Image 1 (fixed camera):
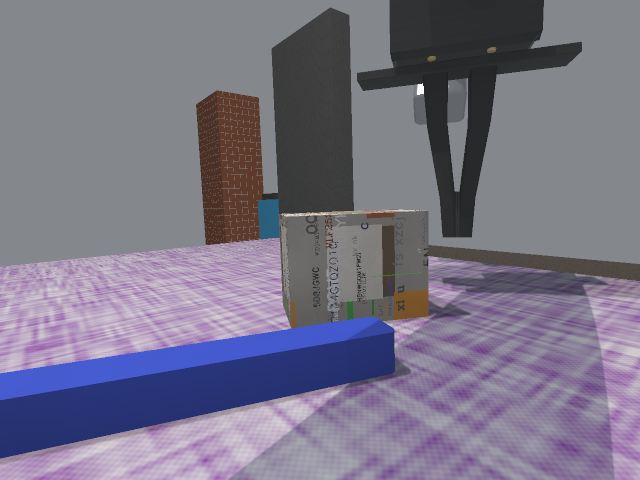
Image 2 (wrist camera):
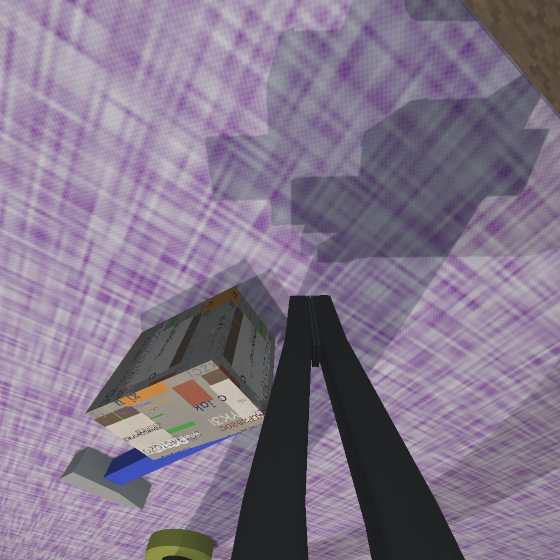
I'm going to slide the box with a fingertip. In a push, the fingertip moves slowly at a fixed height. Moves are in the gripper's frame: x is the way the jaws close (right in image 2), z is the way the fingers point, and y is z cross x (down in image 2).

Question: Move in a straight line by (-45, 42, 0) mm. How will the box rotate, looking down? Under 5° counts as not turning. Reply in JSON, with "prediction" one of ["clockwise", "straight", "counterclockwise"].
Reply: {"prediction": "straight"}

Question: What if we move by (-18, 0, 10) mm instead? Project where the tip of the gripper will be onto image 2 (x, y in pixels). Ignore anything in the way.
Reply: (271, 293)

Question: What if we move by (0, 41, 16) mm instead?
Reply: (305, 347)
